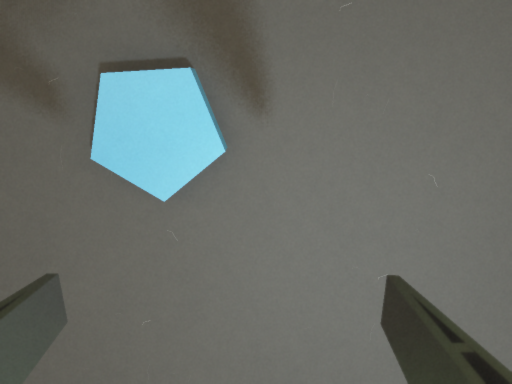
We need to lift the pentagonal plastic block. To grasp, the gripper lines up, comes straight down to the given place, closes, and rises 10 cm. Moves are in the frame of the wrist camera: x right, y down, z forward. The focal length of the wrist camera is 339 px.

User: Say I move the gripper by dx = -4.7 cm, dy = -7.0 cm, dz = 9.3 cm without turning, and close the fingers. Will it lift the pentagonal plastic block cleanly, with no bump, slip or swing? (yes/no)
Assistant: yes
